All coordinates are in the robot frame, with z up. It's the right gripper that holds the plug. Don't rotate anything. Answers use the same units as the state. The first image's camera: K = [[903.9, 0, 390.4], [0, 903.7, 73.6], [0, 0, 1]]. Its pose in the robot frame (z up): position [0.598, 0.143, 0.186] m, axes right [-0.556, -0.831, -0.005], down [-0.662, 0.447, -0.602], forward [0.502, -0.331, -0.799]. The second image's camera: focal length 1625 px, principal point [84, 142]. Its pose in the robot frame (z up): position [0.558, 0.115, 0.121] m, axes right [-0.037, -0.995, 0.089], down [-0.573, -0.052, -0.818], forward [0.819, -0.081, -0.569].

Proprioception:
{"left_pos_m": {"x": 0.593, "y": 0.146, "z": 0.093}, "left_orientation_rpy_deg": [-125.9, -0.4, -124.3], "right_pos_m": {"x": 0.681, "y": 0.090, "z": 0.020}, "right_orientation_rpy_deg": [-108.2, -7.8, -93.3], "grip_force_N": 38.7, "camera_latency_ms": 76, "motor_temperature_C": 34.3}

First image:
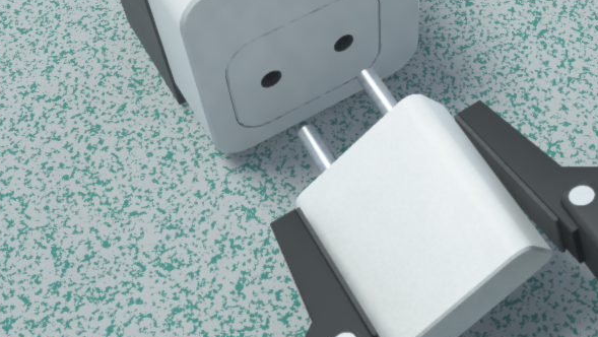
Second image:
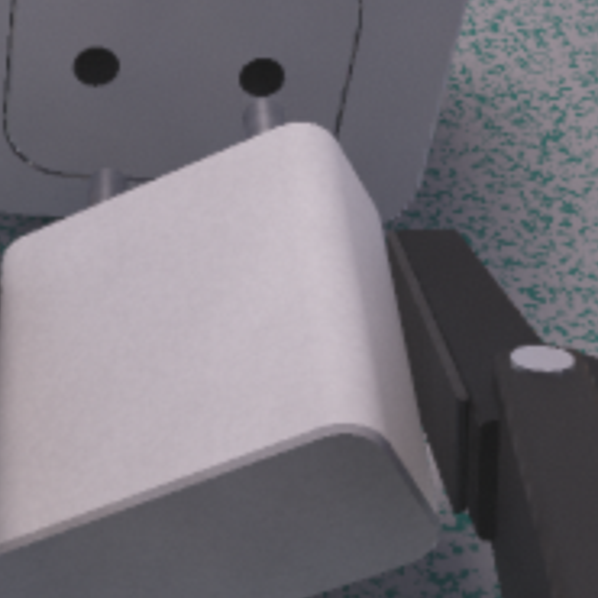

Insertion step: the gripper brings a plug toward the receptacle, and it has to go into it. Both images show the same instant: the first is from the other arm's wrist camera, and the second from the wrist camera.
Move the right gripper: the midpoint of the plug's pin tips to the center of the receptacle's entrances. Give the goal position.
{"x": 0.693, "y": 0.090, "z": 0.022}

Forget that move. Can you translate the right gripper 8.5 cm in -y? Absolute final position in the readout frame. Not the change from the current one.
{"x": 0.681, "y": 0.005, "z": 0.020}
